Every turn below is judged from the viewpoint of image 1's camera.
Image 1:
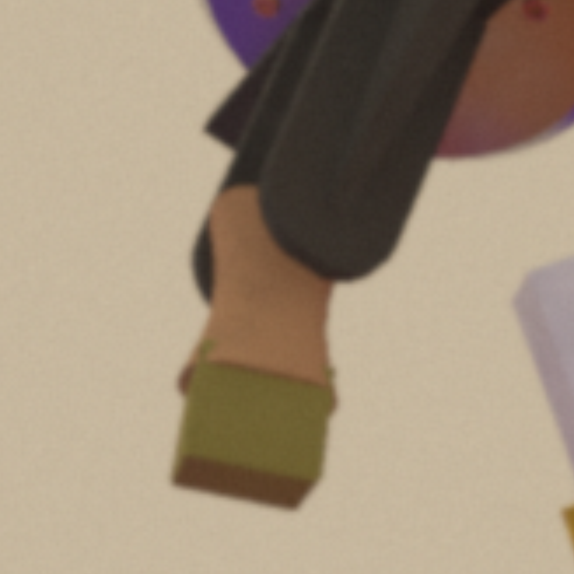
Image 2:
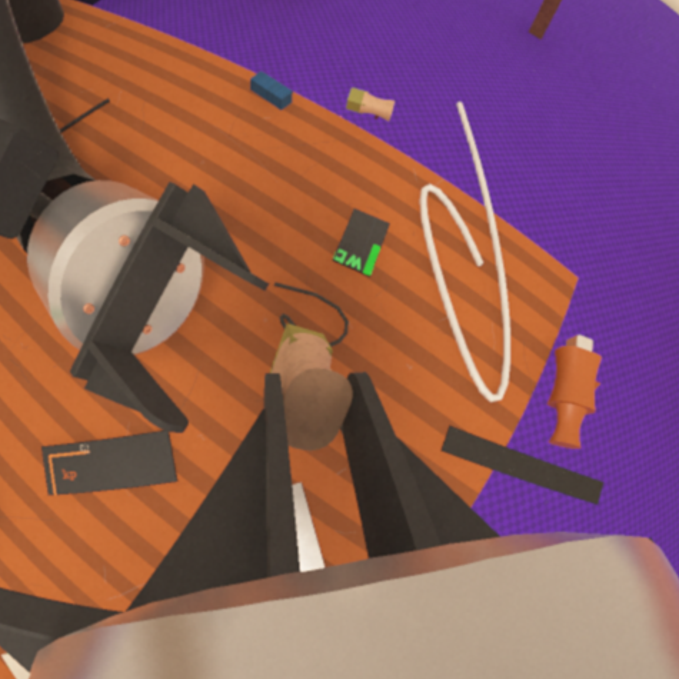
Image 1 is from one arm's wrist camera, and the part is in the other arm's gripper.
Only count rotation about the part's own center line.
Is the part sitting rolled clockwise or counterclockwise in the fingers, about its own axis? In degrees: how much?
17 deg counterclockwise

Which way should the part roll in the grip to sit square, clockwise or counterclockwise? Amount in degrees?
17 deg clockwise

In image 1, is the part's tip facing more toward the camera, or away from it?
Toward
